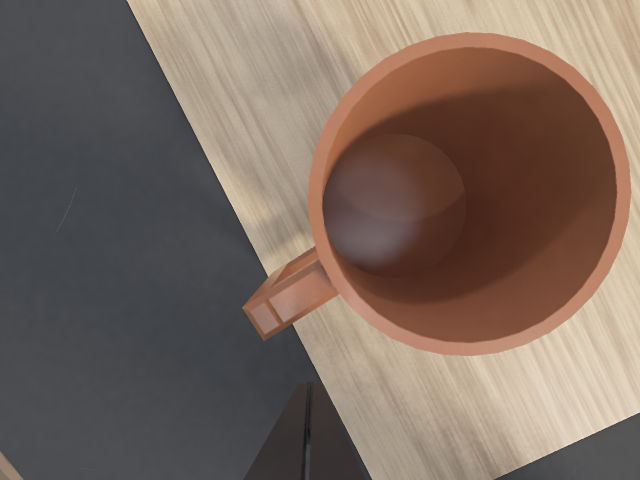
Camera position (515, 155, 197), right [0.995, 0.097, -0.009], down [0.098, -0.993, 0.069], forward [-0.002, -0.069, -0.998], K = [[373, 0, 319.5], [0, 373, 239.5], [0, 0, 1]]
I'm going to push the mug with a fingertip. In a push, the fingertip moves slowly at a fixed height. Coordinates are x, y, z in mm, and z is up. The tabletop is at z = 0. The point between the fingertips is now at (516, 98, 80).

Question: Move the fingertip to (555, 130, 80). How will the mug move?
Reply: It slides, and turns counterclockwise by about 15° (seen from above).

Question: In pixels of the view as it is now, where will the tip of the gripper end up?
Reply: (441, 304)

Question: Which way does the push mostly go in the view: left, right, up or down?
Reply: right

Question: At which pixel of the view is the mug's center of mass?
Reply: (400, 212)

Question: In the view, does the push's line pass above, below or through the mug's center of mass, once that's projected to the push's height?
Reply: Below it

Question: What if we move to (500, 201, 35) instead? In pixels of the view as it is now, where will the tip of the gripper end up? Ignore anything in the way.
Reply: (300, 100)

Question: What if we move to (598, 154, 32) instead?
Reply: (511, 234)

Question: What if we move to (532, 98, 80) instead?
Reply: (360, 394)

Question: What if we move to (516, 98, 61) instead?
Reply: (312, 365)
